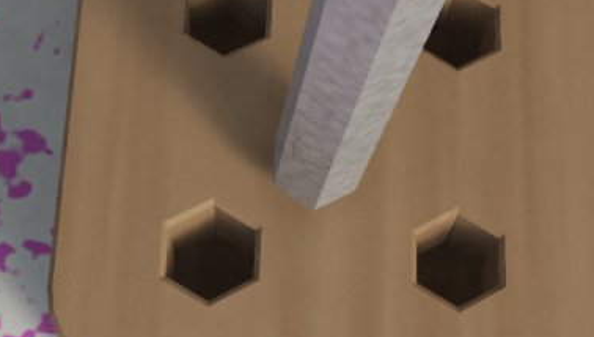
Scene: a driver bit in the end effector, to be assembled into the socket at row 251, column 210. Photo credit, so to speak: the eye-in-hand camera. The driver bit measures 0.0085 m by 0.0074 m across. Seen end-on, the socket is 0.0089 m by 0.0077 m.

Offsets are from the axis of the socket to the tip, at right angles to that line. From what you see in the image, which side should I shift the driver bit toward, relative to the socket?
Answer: The left
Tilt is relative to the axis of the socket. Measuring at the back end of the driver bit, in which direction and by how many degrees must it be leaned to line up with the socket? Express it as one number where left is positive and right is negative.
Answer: +4°
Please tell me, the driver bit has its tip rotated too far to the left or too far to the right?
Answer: Too far to the left.
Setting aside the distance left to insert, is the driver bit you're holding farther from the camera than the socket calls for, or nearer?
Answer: Farther
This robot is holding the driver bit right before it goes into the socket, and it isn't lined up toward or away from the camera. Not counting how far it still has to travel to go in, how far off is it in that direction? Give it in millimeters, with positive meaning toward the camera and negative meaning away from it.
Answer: -7.5 mm
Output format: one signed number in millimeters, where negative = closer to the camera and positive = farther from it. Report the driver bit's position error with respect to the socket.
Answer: 7.5
